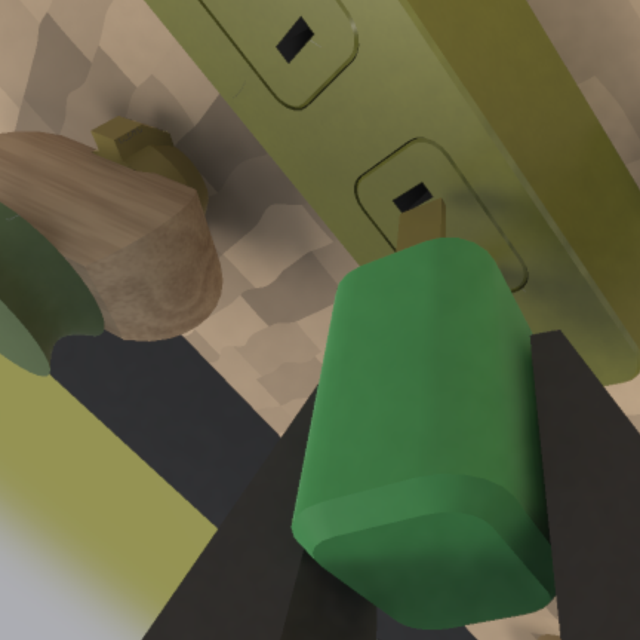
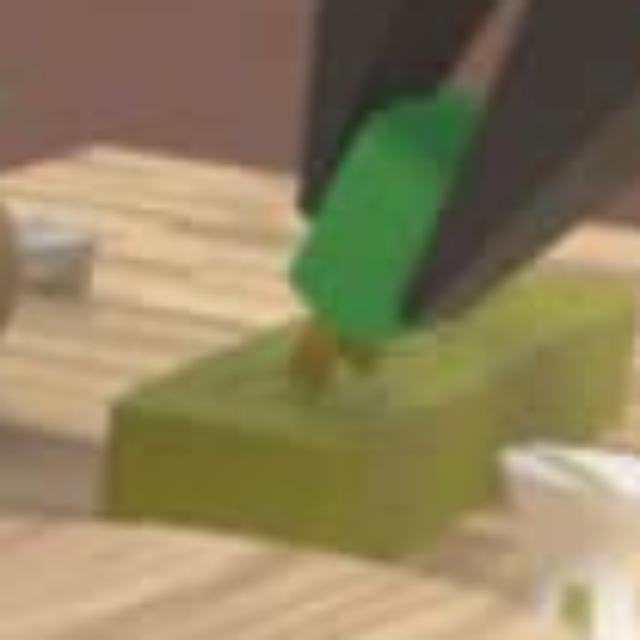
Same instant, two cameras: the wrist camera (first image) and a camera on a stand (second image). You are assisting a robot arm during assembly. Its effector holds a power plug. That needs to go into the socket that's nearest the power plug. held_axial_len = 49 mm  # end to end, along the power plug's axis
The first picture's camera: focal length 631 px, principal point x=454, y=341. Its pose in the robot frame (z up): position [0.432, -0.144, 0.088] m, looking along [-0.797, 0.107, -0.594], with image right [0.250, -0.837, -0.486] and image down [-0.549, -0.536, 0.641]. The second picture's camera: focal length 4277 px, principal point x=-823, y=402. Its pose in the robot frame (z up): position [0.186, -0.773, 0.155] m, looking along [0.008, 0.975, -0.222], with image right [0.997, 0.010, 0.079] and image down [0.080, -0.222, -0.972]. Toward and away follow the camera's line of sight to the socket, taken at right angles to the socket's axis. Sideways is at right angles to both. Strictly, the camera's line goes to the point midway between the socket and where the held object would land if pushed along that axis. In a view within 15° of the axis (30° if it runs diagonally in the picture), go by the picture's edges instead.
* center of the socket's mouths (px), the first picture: x=438, y=233
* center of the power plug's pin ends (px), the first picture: x=442, y=242
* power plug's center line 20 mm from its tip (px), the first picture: x=441, y=343
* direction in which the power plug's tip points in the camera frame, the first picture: [-0.01, -0.71, 0.70]
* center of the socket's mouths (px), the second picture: x=304, y=392
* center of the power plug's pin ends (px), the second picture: x=325, y=375
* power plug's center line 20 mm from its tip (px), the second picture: x=378, y=278
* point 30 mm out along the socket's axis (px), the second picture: x=331, y=202
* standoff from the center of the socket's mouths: 3.3 mm
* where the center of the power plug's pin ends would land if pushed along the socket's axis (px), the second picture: x=322, y=396
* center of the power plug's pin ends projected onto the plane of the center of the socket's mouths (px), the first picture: x=454, y=230
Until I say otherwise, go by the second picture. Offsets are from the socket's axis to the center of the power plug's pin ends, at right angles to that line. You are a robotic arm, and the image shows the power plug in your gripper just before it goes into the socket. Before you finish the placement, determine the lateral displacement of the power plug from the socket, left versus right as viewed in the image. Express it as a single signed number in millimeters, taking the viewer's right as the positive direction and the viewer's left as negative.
+2.8 mm
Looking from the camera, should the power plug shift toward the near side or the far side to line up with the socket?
Far side
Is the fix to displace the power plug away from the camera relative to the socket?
Yes
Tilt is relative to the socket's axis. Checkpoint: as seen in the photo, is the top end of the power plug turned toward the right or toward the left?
right
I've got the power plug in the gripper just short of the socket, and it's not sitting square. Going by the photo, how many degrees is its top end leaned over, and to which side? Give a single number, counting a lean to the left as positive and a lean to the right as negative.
-17°
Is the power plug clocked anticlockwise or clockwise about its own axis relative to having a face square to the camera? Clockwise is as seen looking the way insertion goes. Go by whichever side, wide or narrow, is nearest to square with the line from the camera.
clockwise
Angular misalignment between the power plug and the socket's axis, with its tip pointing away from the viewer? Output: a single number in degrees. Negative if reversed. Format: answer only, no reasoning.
25
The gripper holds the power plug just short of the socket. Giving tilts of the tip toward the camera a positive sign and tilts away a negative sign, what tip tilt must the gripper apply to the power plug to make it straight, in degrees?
+25°
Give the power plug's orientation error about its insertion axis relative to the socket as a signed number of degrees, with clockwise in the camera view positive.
17°
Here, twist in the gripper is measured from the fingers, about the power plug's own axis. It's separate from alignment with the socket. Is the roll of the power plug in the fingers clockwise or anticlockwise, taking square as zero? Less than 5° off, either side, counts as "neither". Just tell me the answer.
anticlockwise
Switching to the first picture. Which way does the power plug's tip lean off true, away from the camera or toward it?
Away
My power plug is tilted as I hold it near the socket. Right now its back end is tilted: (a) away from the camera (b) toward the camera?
b
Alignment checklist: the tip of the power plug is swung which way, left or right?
left
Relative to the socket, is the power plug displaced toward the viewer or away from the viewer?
Toward the viewer
